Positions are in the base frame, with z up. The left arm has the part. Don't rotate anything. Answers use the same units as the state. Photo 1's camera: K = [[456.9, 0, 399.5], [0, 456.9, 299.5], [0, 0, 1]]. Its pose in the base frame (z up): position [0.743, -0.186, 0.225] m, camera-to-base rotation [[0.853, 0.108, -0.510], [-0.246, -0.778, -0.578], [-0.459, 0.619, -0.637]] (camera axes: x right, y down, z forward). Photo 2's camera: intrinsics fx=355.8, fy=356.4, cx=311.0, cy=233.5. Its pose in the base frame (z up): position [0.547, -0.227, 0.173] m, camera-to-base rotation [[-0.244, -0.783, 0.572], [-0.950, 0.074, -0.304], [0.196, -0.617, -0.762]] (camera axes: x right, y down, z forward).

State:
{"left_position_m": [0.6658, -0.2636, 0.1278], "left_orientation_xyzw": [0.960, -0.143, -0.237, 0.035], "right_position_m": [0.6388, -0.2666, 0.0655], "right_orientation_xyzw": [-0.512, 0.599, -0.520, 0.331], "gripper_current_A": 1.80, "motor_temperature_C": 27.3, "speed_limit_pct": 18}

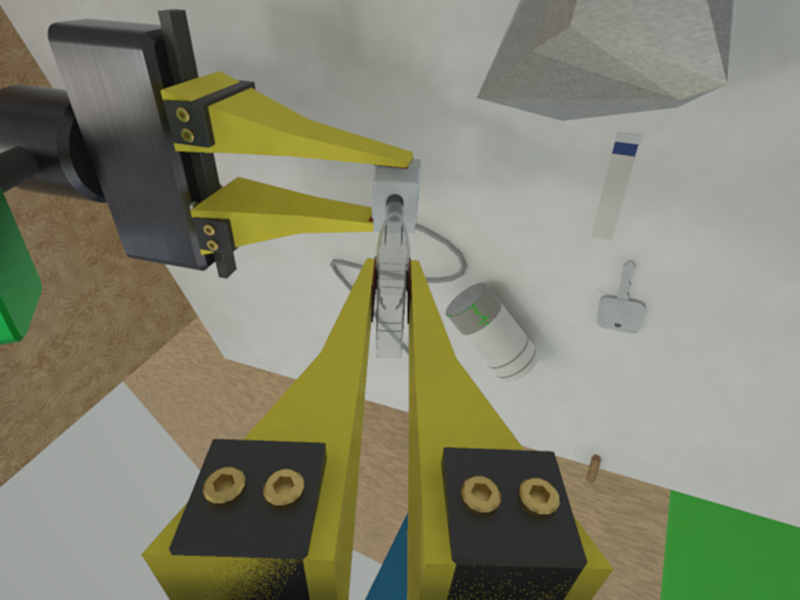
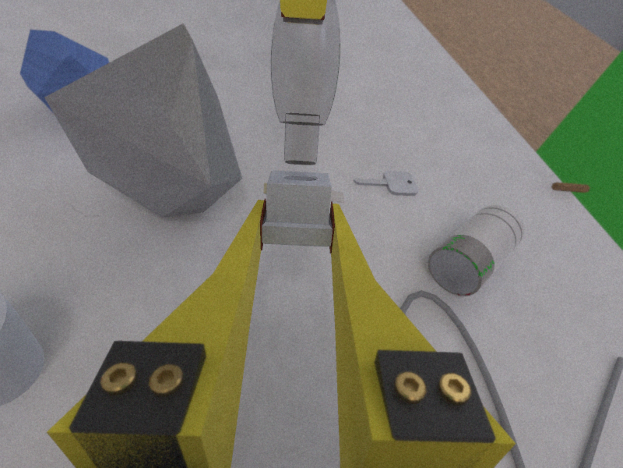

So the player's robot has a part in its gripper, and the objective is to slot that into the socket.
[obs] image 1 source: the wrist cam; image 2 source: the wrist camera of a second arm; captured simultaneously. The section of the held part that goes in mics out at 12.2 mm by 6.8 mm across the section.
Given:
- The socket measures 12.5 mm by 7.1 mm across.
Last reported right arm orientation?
[-0.512, 0.599, -0.520, 0.331]
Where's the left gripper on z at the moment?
0.1278 m
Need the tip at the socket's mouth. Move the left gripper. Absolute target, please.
[0.6632, -0.2636, 0.1228]
